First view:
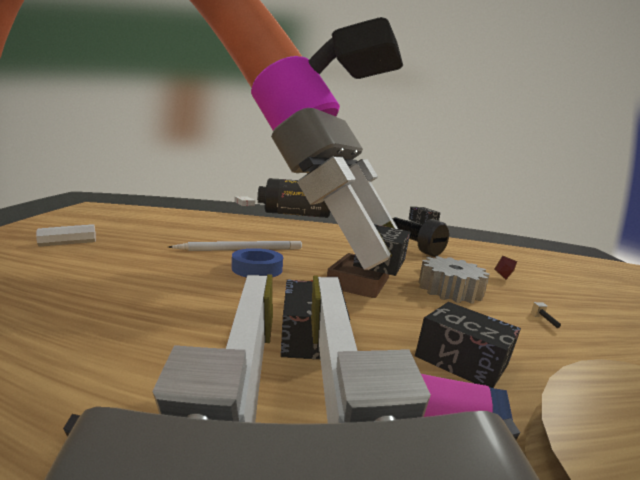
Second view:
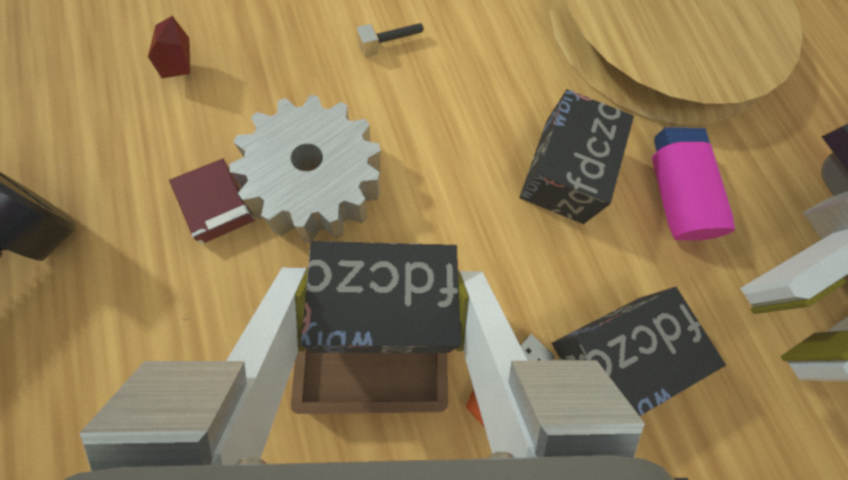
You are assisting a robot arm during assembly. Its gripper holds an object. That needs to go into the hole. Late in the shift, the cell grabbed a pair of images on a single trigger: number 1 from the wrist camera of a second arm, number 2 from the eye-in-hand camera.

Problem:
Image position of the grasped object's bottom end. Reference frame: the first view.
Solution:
(380, 262)

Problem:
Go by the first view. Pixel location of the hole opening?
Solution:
(361, 265)

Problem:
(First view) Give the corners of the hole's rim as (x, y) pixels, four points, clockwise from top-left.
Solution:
(332, 269), (350, 254), (387, 261), (374, 278)

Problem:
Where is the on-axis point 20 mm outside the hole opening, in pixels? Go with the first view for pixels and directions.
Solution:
(365, 239)

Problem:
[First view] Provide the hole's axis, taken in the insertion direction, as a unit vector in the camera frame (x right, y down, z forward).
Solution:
[-0.10, 0.96, 0.28]

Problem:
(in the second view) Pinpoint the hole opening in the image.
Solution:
(372, 353)

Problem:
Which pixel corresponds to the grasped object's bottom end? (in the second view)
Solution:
(383, 307)

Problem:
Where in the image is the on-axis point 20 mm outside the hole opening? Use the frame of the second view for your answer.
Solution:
(370, 349)

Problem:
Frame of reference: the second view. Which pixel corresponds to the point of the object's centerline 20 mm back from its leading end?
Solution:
(383, 294)

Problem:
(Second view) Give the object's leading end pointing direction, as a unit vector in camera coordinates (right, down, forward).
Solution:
[-0.10, 0.34, 0.93]

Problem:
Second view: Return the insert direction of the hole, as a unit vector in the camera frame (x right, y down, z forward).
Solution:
[-0.09, 0.31, 0.94]

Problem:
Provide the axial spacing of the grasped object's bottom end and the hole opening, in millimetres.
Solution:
6 mm

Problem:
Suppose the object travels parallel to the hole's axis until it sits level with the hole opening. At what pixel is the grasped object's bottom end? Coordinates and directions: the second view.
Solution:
(383, 309)

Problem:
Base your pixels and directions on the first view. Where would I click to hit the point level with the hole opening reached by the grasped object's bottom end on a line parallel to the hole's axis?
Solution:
(379, 270)

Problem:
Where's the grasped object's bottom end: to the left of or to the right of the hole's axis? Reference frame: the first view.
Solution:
Right

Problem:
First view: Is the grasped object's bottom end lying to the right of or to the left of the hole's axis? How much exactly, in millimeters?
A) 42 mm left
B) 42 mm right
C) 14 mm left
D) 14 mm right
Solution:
D

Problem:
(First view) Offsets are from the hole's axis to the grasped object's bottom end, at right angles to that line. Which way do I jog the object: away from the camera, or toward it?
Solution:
away

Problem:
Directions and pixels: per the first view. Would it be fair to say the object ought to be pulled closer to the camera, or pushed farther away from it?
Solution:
pushed

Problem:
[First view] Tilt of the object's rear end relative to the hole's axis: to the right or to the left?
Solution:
Right

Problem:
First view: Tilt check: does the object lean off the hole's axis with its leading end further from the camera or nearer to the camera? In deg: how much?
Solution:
Further, 0.6°
